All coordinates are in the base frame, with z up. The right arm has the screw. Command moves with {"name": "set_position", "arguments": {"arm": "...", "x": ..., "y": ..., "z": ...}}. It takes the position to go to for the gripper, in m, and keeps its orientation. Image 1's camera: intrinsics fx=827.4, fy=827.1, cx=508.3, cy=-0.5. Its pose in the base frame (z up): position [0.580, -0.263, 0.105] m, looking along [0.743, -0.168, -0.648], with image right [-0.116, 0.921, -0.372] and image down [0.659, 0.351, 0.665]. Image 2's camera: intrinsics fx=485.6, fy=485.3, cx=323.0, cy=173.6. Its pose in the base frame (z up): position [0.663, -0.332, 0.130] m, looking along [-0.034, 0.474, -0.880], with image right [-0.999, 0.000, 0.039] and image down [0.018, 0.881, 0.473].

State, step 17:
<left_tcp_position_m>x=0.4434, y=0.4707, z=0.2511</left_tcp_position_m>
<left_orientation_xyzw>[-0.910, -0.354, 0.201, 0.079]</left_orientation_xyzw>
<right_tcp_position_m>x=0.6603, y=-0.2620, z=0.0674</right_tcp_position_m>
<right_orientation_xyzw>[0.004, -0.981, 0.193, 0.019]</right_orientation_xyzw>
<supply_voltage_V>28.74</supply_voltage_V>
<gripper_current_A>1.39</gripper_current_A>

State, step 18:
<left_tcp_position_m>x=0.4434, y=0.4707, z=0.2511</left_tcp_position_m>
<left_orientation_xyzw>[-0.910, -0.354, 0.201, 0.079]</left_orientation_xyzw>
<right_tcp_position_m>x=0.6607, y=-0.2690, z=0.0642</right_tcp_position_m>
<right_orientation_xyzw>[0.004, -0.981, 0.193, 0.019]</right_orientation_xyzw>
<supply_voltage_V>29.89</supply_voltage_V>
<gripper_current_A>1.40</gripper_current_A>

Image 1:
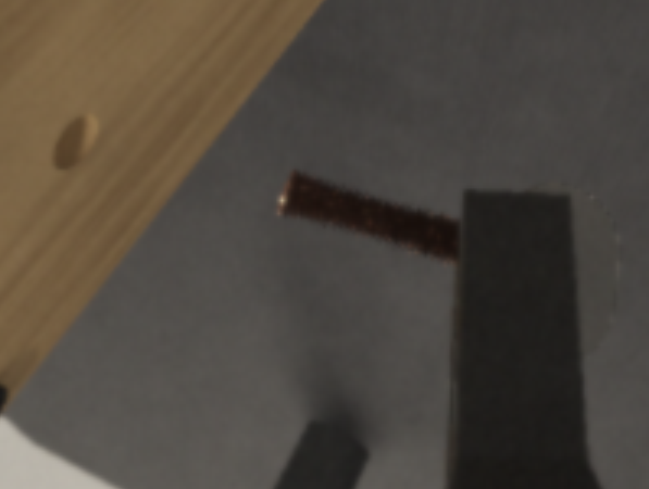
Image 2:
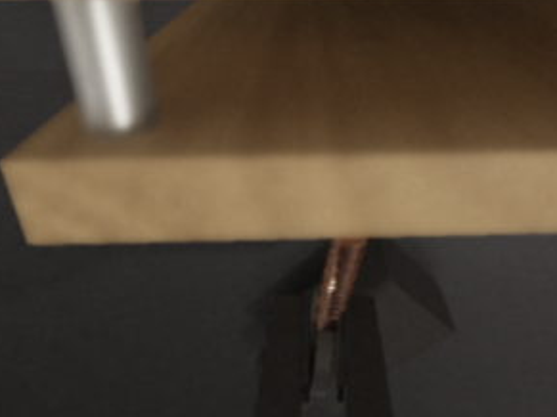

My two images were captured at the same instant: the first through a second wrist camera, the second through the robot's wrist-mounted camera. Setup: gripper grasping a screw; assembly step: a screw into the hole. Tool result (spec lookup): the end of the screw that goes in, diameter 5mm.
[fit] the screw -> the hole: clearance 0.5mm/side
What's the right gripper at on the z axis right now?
0.0642 m
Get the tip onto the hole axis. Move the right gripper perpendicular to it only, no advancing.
{"name": "set_position", "arguments": {"arm": "right", "x": 0.6604, "y": -0.2690, "z": 0.0685}}
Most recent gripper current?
1.40 A
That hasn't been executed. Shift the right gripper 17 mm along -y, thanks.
{"name": "set_position", "arguments": {"arm": "right", "x": 0.6607, "y": -0.2860, "z": 0.0642}}
